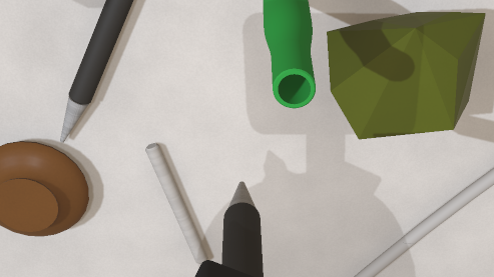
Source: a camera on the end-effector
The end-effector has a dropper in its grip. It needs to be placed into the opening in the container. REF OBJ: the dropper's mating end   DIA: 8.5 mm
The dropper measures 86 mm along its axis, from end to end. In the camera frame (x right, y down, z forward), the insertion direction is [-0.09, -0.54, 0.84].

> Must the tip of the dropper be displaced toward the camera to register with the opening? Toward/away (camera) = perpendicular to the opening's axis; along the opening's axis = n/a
yes
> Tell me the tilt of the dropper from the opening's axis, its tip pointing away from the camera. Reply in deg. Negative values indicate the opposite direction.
+8
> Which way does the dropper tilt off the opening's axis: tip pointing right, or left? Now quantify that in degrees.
1 degree left
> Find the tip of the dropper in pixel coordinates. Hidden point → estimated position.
[241, 184]
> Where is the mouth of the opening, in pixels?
[294, 89]
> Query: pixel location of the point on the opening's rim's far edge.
[294, 104]
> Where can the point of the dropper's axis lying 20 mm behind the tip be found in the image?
[242, 214]
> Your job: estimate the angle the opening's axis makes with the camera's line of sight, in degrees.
25
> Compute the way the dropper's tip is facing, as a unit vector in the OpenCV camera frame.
[-0.11, -0.41, 0.90]
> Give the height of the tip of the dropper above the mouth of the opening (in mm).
7.6
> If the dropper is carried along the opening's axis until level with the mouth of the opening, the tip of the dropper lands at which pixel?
[242, 170]
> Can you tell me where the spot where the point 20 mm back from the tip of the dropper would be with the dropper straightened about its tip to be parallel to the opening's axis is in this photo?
[240, 224]
